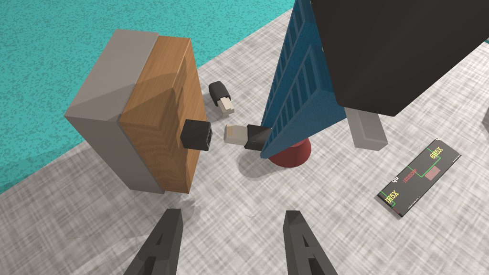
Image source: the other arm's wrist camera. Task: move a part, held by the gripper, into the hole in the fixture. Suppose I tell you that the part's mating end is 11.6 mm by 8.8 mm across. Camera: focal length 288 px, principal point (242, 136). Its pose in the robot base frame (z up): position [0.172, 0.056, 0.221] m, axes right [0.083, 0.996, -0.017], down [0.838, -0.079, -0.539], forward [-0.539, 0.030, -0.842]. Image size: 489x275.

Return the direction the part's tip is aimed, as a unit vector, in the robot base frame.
[-0.07, -0.95, 0.31]
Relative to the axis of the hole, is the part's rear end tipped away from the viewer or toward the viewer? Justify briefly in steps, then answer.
If it were straight, the part would be seen about 81° from end-on
It's seen about 101° from end-on
Its rear end leans 101 - 81 = 20° away from the viewer, so its tip points toward the viewer
Answer: Away
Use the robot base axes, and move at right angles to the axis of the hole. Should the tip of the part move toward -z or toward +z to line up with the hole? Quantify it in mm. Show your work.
Move toward the bottom of the picture ≈ 3.8 mm, along [0.82, -0.20, -0.53]
Move away from the viewer ≈ -1.8 mm, along [-0.52, 0.12, -0.85]
z: 3.8 × -0.53 + -1.8 × -0.85 = -0.5 mm
Answer: -z, 0.5 mm
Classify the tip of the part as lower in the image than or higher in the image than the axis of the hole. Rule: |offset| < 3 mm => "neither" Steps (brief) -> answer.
Tip at (225, 133), hole at (209, 136)
Gap along the axis ≈ 10.3 mm
Pushed straight in, it lands at (210, 131)
Its miss has a component of 5.5 px toward the top of the picture
Scale that way ≈ 1.46 px/mm
Offset = 5.5 / 1.46 = 3.8 mm
Answer: Higher
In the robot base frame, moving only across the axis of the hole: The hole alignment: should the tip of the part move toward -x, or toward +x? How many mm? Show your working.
Move toward the bottom of the picture ≈ 3.8 mm, along [0.82, -0.20, -0.53]
Move away from the viewer ≈ -1.8 mm, along [-0.52, 0.12, -0.85]
x: 3.8 × 0.82 + -1.8 × -0.52 = 4.1 mm
Answer: +x, 4.1 mm
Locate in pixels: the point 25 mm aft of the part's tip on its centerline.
(259, 138)
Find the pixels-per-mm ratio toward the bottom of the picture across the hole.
1.5
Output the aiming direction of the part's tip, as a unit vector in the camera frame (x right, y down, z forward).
[-0.96, -0.15, -0.25]
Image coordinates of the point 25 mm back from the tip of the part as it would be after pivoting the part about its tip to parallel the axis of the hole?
(261, 137)
